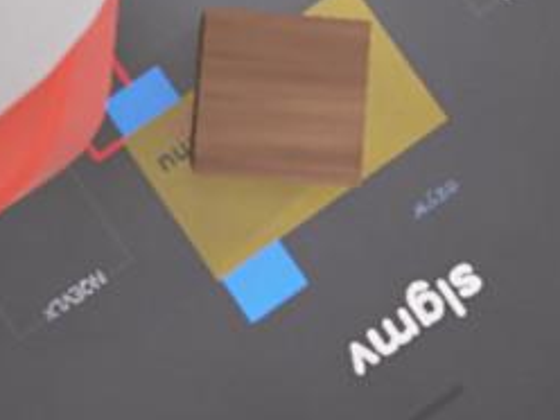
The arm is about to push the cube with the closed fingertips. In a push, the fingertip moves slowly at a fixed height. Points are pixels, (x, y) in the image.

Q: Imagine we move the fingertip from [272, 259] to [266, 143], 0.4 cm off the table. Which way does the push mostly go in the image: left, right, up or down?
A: up

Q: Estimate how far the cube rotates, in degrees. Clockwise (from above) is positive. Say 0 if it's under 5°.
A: 0
